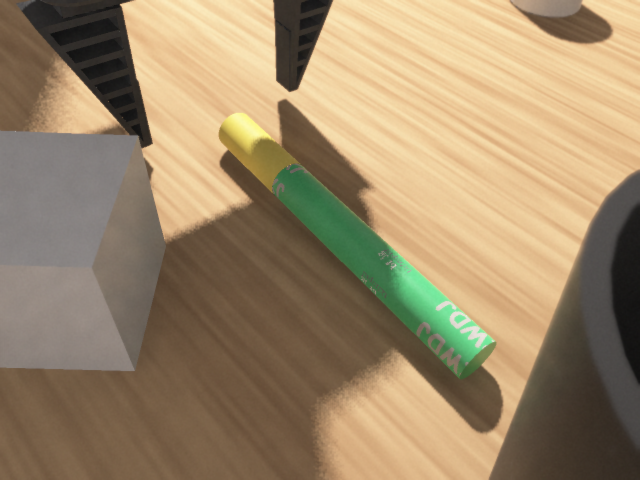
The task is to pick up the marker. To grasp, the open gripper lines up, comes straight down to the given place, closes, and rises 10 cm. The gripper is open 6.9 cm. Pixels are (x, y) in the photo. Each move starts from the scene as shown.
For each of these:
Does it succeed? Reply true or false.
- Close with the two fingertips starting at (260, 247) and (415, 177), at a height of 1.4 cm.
false
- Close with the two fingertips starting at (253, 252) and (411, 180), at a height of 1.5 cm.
false
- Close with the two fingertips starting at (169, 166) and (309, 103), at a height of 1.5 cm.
false
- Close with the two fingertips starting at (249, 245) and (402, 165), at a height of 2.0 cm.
false
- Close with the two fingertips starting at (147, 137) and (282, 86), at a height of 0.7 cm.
false
